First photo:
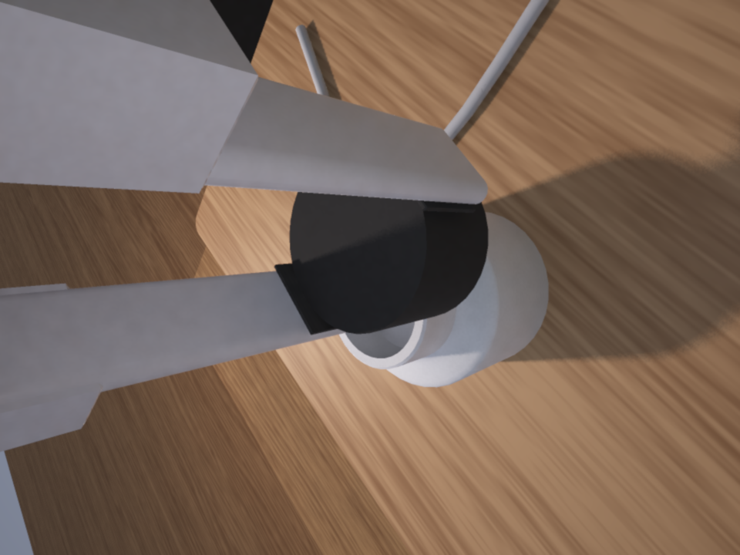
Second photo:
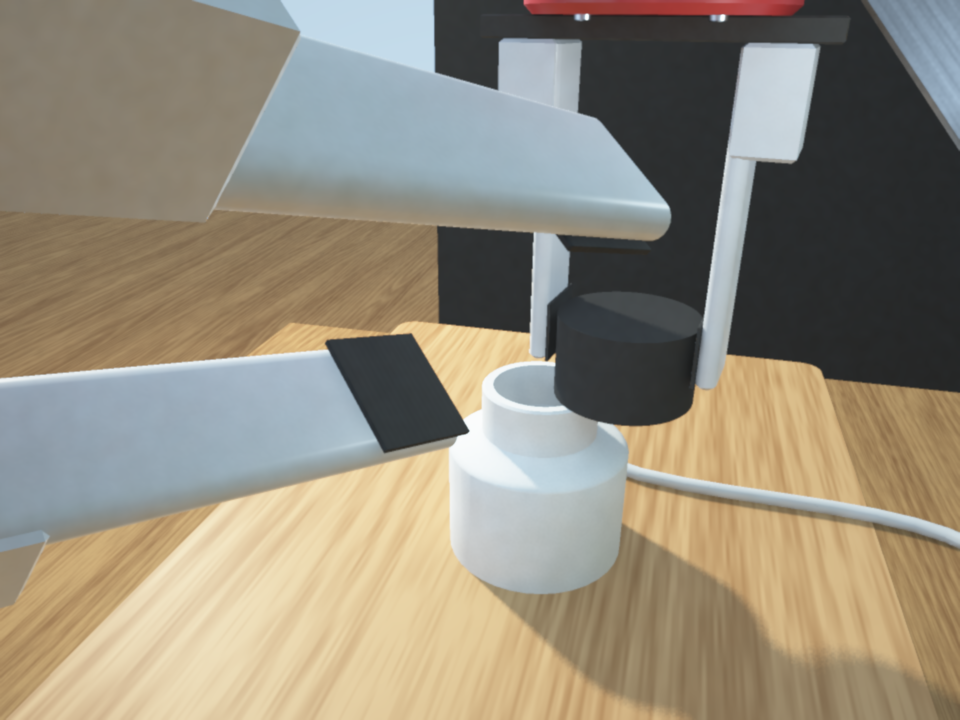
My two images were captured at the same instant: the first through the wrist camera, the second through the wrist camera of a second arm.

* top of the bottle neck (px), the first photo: (373, 307)
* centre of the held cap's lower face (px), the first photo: (416, 238)
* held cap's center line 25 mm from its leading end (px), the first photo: (353, 240)
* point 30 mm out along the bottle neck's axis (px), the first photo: (296, 322)
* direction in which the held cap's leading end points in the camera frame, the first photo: [0.66, -0.08, 0.74]
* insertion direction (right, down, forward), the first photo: [0.66, -0.08, 0.74]
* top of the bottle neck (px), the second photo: (541, 384)
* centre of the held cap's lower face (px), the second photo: (622, 393)
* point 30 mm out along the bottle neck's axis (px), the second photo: (545, 297)
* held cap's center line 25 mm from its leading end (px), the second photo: (629, 320)
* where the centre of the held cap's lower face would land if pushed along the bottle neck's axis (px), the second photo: (622, 393)
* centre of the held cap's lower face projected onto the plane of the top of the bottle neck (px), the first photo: (416, 238)
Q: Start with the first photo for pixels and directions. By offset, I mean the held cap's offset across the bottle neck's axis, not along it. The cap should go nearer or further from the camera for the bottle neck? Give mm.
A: Further, 19.0 mm.
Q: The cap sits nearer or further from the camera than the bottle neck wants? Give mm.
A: Nearer, 19.0 mm.
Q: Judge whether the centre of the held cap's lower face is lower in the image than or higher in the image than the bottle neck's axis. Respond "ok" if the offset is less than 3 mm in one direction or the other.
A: higher
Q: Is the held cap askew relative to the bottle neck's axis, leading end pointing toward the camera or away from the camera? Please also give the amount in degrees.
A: 0 degrees
